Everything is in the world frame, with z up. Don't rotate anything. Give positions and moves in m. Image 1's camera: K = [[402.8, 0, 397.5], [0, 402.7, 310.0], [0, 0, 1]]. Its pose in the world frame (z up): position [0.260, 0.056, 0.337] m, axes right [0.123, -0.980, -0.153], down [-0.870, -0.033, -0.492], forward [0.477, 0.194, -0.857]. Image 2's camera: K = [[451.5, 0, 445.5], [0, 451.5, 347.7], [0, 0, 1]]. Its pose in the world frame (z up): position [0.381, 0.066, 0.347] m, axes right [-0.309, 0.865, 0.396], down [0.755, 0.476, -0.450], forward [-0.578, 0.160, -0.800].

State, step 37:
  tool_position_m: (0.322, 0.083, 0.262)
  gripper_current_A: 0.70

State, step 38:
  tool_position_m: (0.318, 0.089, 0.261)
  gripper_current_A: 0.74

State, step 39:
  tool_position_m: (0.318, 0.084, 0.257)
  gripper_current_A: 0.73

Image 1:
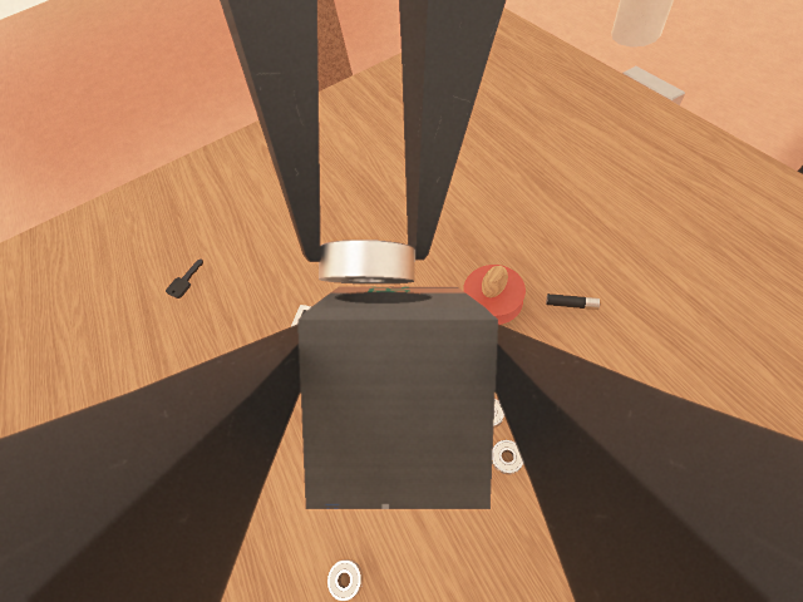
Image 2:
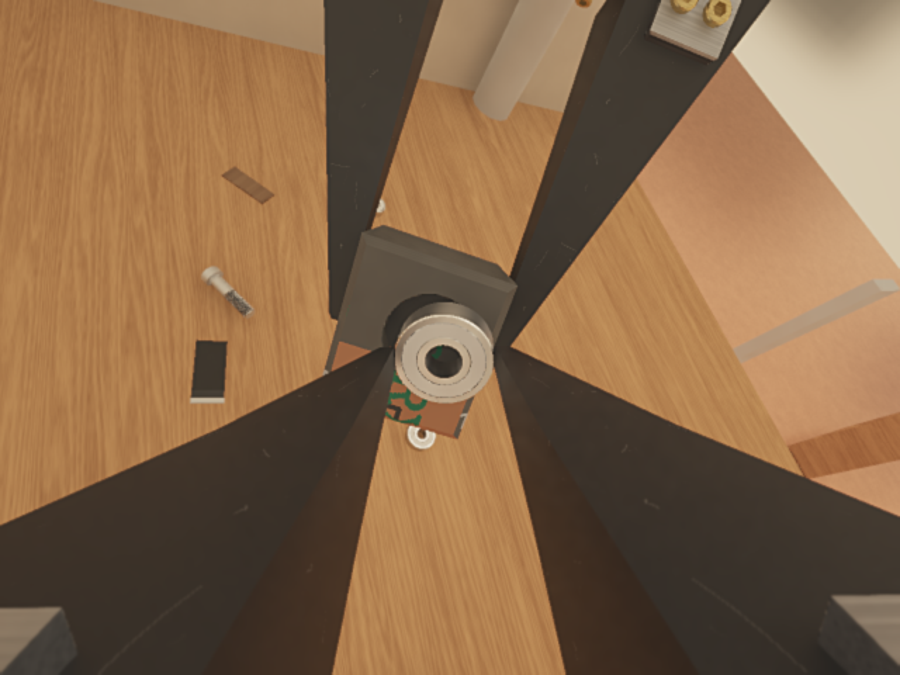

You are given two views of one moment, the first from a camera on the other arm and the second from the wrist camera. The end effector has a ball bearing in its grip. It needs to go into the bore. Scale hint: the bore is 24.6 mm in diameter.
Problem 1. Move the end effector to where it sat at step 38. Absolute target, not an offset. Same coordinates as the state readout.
(0.318, 0.089, 0.261)
